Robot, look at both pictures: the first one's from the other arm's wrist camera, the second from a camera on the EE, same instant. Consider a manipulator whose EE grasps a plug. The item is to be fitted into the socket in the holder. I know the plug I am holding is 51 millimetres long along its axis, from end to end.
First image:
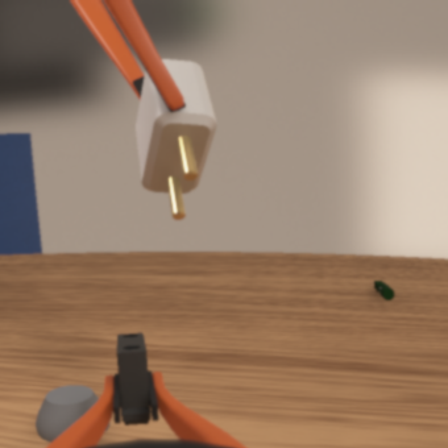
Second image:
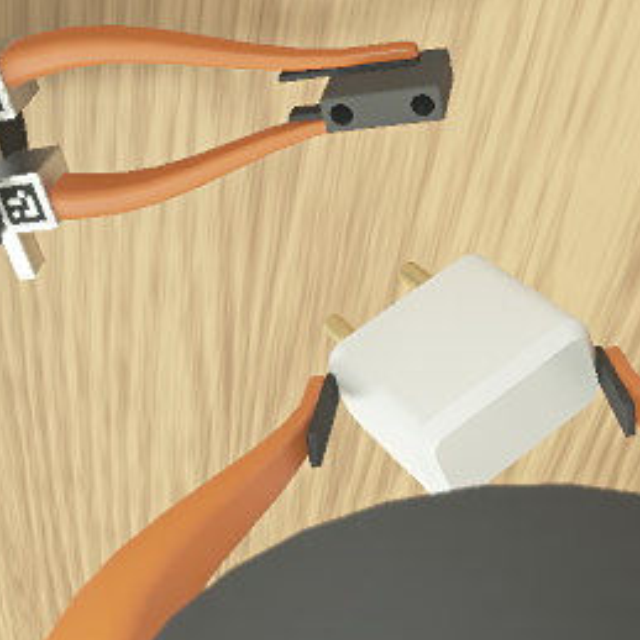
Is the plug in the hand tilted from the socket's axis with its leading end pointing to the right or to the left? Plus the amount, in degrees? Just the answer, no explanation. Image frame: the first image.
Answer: right, 2°
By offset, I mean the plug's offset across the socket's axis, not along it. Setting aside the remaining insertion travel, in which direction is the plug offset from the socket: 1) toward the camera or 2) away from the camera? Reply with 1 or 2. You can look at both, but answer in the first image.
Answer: 2
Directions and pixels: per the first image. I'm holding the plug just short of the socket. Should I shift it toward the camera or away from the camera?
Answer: I should shift it toward the camera.
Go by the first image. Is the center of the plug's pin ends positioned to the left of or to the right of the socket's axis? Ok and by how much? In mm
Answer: right, 20.0 mm
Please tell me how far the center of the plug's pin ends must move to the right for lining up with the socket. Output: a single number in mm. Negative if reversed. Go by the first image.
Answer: -20.0
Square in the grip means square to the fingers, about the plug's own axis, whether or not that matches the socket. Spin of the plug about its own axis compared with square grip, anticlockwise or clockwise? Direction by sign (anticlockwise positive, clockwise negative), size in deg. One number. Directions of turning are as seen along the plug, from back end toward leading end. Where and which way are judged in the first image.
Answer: 14
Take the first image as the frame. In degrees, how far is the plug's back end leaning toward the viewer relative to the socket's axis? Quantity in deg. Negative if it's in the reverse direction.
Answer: -39
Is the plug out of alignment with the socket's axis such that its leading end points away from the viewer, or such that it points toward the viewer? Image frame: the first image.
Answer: toward
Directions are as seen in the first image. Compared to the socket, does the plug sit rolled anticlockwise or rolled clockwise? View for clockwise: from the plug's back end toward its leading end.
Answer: anticlockwise
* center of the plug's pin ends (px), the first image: [184, 197]
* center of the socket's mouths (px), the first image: [130, 341]
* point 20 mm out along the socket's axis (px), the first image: [126, 279]
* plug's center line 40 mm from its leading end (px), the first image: [170, 116]
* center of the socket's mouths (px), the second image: [381, 109]
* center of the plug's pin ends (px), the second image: [369, 296]
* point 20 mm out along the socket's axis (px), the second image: [368, 151]
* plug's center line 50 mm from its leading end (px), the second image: [516, 415]
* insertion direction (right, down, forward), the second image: [0.09, -0.60, 0.79]
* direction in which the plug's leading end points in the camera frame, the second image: [-0.55, -0.42, 0.73]
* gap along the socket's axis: 44.5 mm
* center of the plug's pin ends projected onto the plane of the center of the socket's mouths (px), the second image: [398, 185]
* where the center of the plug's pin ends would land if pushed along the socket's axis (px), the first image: [193, 337]
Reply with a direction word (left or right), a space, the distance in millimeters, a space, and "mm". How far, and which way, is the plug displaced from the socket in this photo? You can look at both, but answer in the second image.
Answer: right 8.5 mm
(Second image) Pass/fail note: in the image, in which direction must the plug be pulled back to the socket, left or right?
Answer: Left
